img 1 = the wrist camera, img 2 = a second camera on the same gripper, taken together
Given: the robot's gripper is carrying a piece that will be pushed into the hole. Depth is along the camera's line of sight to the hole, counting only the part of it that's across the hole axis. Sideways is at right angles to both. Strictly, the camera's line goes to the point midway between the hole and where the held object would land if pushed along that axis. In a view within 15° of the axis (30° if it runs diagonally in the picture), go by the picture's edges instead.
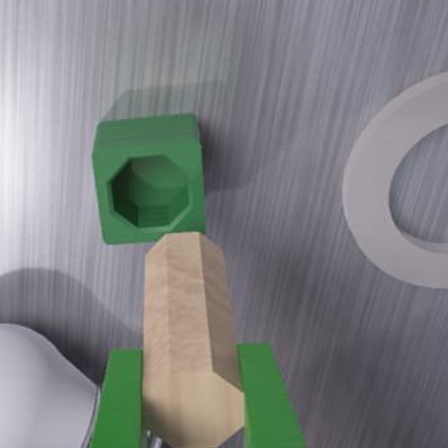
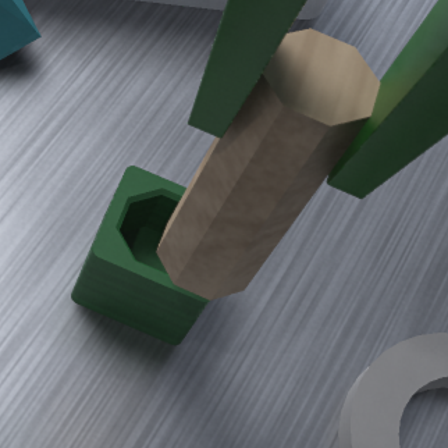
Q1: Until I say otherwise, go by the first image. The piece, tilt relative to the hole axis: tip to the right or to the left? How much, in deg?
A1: 0°
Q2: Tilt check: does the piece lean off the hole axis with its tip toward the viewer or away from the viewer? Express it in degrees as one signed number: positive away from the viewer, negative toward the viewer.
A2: 0
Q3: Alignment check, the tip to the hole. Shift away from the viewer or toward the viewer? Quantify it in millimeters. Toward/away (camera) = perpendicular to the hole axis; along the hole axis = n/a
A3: toward, 10 mm
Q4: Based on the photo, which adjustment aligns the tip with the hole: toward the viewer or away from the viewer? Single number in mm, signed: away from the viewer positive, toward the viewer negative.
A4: -10
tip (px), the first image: (184, 266)
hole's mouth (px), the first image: (150, 195)
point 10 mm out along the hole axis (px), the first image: (149, 218)
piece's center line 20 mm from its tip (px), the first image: (188, 328)
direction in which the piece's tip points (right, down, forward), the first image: [0.06, -0.52, 0.85]
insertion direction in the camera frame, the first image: [0.06, -0.52, 0.85]
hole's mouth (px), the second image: (167, 231)
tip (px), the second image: (205, 256)
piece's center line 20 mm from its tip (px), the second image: (255, 178)
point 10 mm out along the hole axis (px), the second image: (187, 196)
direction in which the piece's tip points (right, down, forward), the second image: [-0.16, 0.50, 0.85]
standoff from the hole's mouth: 11 mm
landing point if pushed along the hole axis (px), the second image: (182, 292)
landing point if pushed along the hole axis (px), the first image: (182, 238)
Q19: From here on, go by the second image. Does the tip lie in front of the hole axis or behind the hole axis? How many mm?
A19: in front, 9 mm
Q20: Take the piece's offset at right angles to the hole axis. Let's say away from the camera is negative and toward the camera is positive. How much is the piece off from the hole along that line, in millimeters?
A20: +9 mm
